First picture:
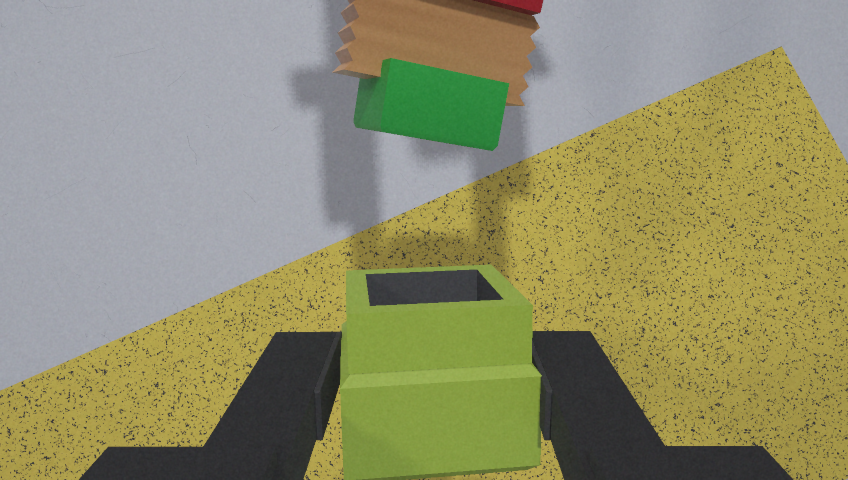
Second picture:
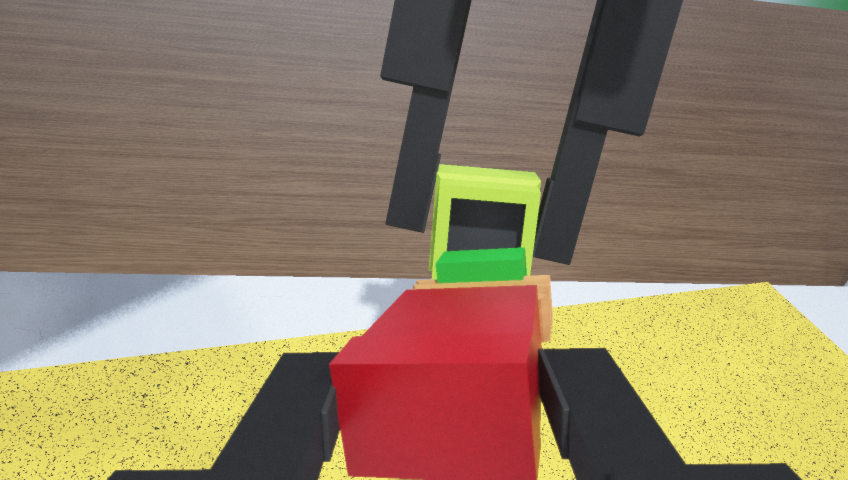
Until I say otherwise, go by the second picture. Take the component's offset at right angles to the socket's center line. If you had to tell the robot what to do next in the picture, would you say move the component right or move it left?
I'd say move it right.
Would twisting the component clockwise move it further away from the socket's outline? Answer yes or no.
No
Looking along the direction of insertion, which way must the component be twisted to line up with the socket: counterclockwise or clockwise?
clockwise
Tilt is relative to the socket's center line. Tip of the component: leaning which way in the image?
Right
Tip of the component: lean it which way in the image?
Left
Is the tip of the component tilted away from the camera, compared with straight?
Yes
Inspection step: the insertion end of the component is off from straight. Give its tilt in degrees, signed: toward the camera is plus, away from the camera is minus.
-2°
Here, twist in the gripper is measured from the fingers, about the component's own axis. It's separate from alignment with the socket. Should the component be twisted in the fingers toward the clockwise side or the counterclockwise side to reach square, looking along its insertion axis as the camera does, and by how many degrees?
the clockwise side, 5 degrees
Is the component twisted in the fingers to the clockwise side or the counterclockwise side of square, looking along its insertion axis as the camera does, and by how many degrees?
the counterclockwise side, 5 degrees
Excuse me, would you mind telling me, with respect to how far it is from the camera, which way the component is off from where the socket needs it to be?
Too far from the camera
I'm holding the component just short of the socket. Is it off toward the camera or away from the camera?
It's off away from the camera.
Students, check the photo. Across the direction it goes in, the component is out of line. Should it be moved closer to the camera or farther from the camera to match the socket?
Closer
